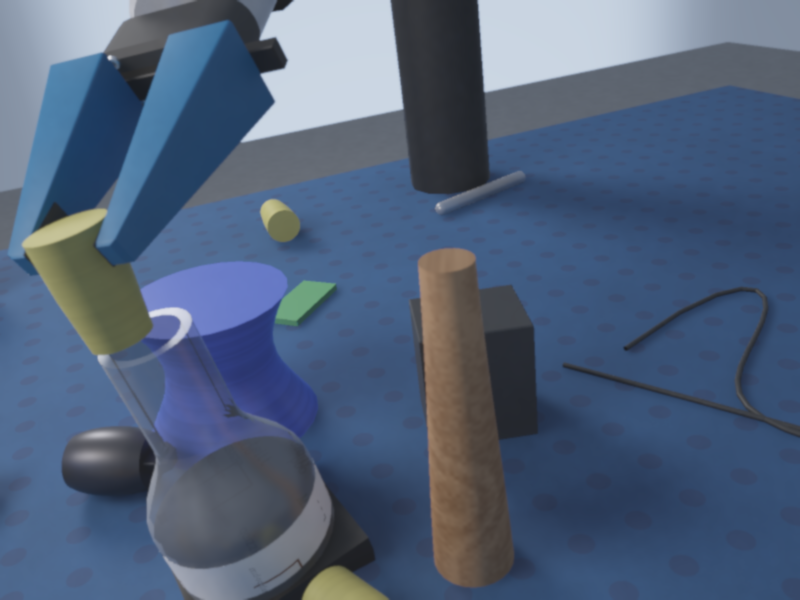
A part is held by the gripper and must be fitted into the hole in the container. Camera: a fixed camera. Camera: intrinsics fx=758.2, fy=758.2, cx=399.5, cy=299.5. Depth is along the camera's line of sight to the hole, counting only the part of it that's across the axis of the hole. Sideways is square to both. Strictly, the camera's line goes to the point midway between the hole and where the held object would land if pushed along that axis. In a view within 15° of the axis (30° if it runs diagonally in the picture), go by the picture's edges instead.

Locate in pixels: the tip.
[122, 337]

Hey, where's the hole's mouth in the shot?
[145, 336]

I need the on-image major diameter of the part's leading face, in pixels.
68 px

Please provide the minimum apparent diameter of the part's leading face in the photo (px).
23 px

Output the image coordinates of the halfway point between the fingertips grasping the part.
[68, 261]

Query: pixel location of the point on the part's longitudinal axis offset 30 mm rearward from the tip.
[78, 252]

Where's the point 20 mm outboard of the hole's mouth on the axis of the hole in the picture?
[115, 284]

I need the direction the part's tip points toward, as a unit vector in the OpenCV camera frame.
[0.28, 0.86, 0.43]

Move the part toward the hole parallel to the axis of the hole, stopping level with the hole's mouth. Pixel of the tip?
[127, 346]

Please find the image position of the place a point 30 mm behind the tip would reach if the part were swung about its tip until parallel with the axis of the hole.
[75, 256]

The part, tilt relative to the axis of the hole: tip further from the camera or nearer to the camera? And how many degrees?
Nearer, 5 degrees

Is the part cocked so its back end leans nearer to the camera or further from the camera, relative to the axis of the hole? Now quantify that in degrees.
Further, 5 degrees

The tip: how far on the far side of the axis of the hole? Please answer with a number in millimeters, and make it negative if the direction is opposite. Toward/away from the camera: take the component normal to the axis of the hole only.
0

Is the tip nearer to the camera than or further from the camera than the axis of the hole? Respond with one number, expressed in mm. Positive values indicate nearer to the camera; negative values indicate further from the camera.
0

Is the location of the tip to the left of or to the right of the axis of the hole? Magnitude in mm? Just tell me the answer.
Left, 6 mm

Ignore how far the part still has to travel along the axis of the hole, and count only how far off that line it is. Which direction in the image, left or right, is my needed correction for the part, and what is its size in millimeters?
Right, 6 mm

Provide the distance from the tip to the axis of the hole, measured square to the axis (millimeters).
6 mm
